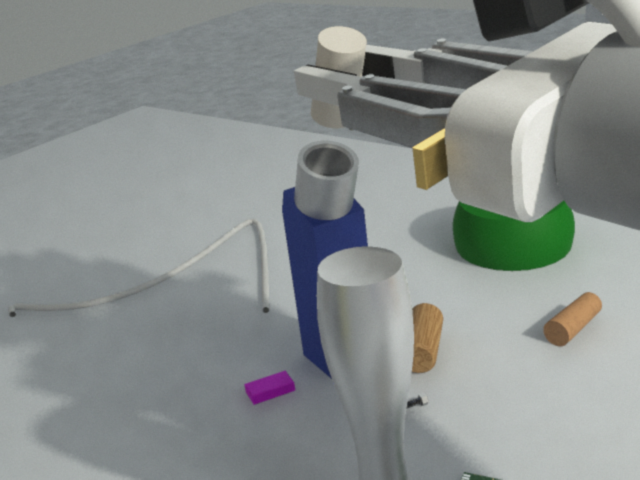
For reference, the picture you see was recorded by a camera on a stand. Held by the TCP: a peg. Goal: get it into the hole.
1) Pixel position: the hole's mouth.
[328, 159]
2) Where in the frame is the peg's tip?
[333, 114]
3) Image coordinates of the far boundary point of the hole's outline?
[330, 145]
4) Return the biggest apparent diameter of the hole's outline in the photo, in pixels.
46 px
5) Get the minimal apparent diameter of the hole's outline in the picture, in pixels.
29 px
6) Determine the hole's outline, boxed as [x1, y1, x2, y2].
[305, 145, 351, 174]
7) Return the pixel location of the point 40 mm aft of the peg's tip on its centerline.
[341, 50]
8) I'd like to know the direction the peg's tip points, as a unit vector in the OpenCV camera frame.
[-0.09, 0.71, 0.70]
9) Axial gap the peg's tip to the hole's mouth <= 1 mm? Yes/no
no
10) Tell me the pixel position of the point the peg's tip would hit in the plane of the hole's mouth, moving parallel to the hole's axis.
[327, 160]
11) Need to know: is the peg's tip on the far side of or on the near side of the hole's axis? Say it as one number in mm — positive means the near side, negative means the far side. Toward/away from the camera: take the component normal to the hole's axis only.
0.3
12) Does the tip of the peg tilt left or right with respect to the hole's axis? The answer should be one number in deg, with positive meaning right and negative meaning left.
-0.1
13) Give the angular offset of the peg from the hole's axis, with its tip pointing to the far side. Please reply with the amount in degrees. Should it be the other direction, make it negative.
0.0
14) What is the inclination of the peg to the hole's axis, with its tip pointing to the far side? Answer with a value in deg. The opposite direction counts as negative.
0.0
